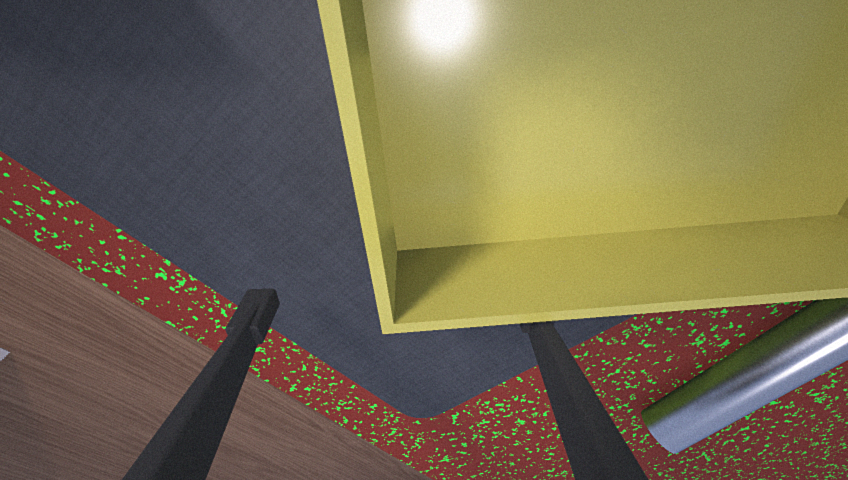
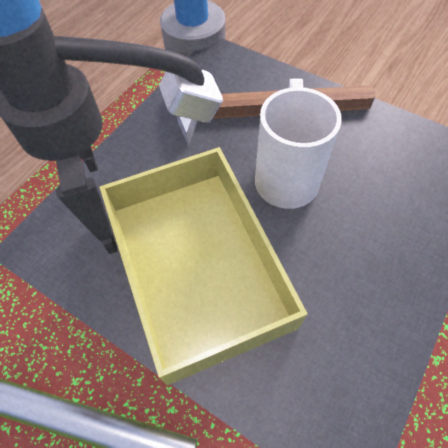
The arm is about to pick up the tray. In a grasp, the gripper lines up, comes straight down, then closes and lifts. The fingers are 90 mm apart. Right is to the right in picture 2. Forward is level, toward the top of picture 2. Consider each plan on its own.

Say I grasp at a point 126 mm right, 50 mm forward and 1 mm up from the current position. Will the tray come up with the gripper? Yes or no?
No

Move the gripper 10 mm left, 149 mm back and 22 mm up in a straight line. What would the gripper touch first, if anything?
Nothing

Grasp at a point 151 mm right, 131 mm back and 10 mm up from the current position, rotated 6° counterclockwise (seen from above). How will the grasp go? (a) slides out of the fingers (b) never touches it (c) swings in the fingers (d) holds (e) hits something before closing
d

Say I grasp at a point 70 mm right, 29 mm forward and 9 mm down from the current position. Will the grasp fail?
No

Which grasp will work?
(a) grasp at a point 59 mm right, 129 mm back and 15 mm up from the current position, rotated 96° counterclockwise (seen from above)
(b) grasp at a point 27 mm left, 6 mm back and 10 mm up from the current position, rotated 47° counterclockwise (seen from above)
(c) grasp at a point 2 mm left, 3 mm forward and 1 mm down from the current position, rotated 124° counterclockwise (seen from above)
(a)
